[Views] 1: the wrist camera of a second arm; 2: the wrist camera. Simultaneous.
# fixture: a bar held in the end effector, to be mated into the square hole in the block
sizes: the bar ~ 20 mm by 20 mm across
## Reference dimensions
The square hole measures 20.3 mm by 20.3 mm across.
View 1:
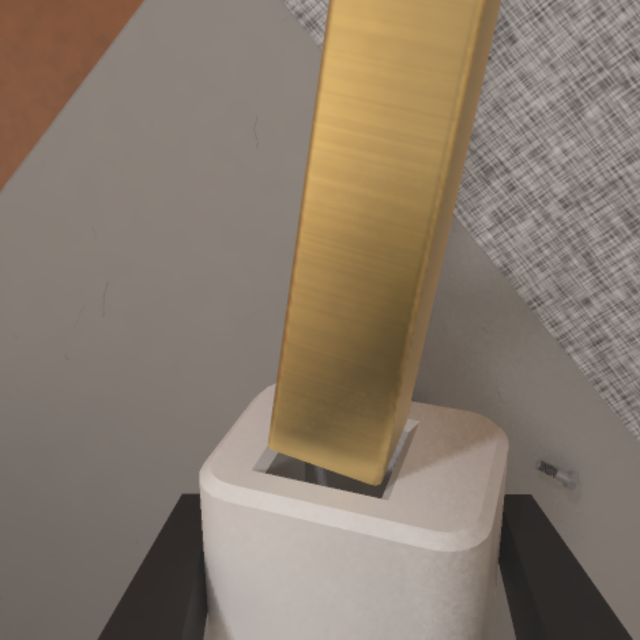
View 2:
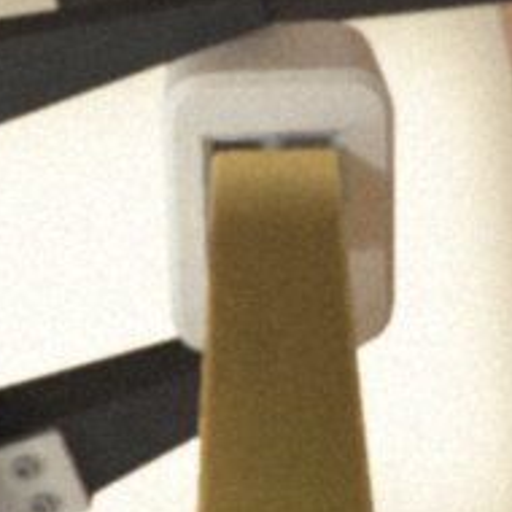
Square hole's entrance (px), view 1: [339, 444]
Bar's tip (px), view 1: [339, 432]
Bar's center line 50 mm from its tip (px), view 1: [388, 163]
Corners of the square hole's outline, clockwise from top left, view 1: [304, 404], [409, 424], [381, 492], [263, 466]
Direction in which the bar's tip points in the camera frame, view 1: [-0.13, 0.90, 0.41]
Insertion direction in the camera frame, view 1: [0.01, 0.94, 0.34]
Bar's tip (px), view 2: [275, 205]
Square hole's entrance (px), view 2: [275, 200]
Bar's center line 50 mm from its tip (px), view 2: [280, 384]
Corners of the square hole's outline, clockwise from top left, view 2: [211, 143], [337, 139], [338, 256], [215, 260]
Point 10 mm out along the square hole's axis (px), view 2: [278, 221]
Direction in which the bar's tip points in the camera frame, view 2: [0.02, -0.47, 0.88]
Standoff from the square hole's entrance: 3 mm
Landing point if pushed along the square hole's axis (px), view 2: [275, 200]
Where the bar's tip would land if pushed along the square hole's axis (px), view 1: [339, 444]
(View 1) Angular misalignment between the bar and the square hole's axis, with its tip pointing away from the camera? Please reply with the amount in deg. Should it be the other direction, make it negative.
+4
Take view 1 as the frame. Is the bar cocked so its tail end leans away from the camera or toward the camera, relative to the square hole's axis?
Toward
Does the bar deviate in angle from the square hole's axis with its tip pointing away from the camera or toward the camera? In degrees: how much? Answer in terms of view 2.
Toward, 9°
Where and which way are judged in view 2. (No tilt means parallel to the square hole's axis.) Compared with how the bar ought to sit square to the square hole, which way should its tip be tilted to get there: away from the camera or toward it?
Away from the camera
